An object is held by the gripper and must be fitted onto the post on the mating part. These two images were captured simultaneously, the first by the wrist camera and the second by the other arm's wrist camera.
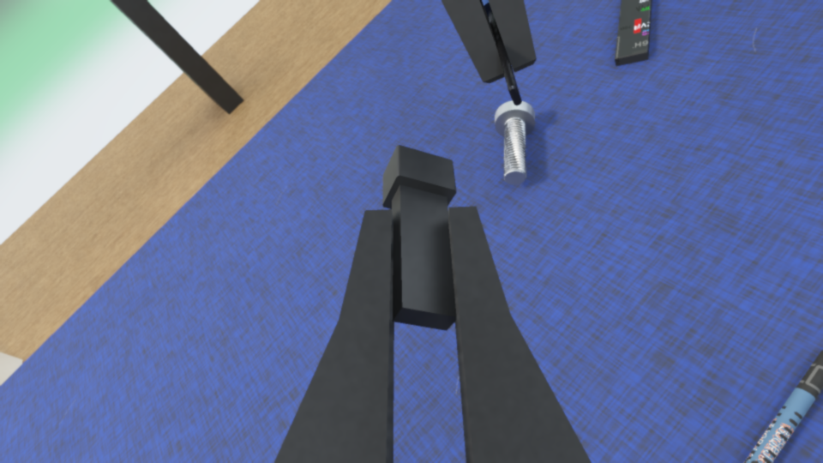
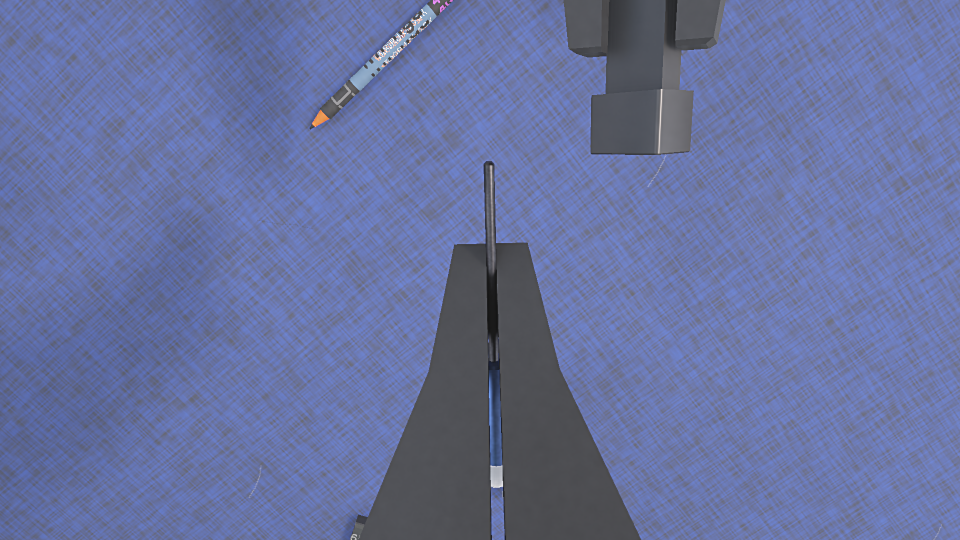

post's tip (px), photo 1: (515, 97)
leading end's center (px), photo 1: (417, 167)
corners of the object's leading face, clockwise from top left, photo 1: (397, 143), (453, 159), (435, 189), (382, 175)
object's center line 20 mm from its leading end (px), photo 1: (420, 219)
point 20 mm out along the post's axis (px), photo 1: (529, 147)
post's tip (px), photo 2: (488, 161)
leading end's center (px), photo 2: (639, 153)
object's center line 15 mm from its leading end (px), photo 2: (641, 80)
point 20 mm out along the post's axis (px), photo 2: (486, 55)
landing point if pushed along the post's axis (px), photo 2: (639, 154)
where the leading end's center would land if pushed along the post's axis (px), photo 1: (417, 167)
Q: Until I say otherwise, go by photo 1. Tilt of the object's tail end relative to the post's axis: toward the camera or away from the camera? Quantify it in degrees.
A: away, 1°
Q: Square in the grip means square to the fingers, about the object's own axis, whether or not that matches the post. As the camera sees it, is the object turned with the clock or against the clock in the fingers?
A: with
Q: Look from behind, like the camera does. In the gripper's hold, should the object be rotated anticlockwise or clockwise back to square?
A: It should be rotated anticlockwise by 24 degrees.
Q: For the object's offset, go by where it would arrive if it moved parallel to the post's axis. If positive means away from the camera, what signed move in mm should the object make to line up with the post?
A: -18 mm
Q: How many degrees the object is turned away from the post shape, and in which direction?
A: 41° counterclockwise
